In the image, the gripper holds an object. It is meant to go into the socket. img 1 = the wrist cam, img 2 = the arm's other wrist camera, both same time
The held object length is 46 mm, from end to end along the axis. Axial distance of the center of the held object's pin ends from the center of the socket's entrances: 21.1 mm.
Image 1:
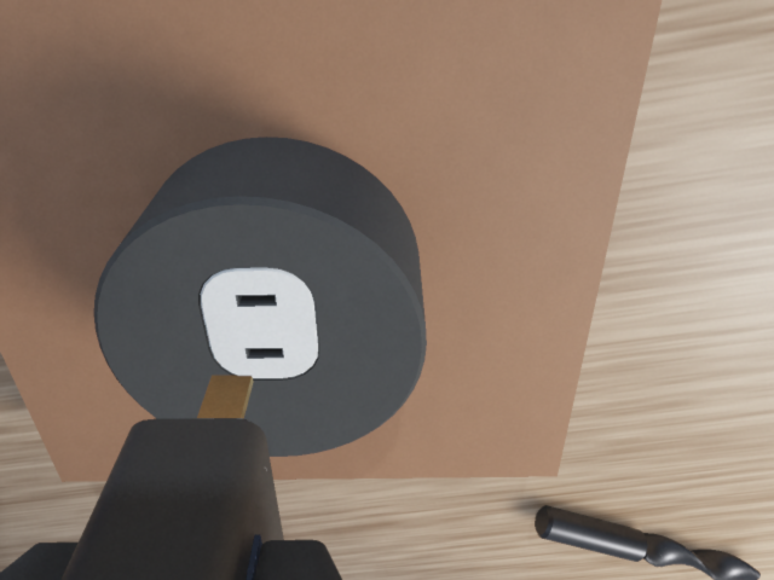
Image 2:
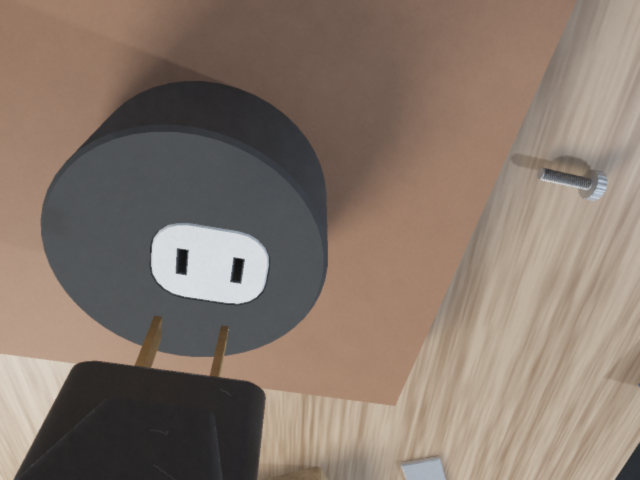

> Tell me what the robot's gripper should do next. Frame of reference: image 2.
It's lined up and straight, so guide it straight in.
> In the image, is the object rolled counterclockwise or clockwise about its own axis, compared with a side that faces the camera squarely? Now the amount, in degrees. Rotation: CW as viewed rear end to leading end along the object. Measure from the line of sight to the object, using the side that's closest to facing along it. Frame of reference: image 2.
Counterclockwise, 8°
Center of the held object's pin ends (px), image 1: [239, 406]
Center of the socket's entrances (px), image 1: [260, 327]
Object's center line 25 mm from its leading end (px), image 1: [200, 544]
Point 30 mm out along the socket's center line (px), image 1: [227, 448]
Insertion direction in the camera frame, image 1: [0.00, -0.56, 0.83]
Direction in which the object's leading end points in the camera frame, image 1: [0.00, -0.56, 0.83]
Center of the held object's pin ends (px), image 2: [191, 331]
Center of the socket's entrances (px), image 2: [209, 266]
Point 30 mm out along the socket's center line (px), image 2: [180, 366]
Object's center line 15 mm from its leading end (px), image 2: [172, 393]
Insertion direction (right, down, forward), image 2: [0.00, -0.56, 0.83]
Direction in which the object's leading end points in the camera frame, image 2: [0.00, -0.56, 0.83]
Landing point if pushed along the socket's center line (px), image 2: [210, 266]
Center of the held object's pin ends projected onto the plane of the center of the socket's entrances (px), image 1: [260, 327]
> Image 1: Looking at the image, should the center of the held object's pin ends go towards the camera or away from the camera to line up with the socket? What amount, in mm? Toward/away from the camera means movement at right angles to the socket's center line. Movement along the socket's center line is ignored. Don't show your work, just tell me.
0 mm
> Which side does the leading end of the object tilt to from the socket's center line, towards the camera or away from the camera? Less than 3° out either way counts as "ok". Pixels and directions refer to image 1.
ok
